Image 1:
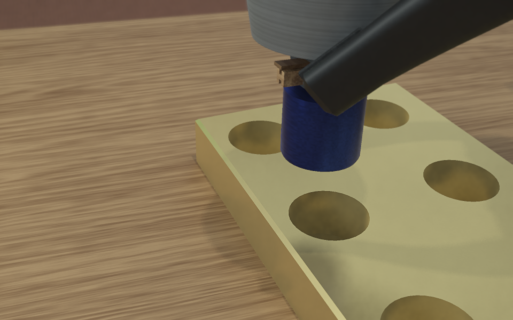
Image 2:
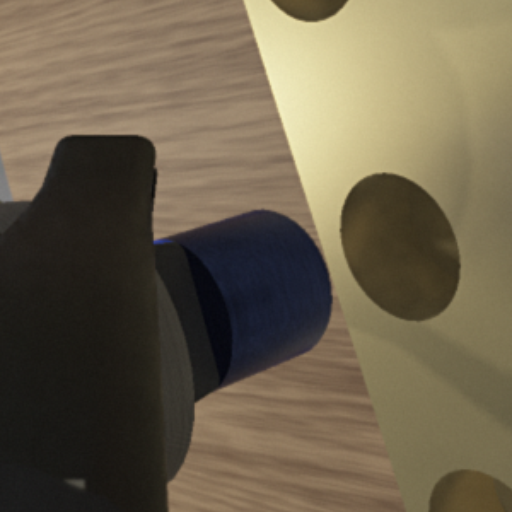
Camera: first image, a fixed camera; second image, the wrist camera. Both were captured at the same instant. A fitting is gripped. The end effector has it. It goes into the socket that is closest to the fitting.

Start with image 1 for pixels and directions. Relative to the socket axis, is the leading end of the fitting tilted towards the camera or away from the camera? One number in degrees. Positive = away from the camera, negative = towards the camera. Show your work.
Leading end at (319, 153)
50 mm back along its center line: (331, 14)
If it were straight, that would be at (332, 18)
The difference has a component of 3.6 px away from the camera
At about 1.06 px/mm, that's 3.6 / 1.06 = 3.4 mm
Its rear end leans asin(3.4 / 50) = 4° that way, so its leading end points towards the camera
=> -4
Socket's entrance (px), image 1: (328, 214)
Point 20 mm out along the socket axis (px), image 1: (333, 170)
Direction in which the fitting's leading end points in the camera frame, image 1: [-0.03, 0.88, 0.48]
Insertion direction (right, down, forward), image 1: [-0.03, 0.84, 0.54]
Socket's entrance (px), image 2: (397, 247)
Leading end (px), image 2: (279, 281)
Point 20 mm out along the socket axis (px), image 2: (328, 279)
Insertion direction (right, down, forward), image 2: [0.74, -0.29, 0.61]
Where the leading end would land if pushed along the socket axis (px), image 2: (375, 238)
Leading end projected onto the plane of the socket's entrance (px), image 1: (313, 213)
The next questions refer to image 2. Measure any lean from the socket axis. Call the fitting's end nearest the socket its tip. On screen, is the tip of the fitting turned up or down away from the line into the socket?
down
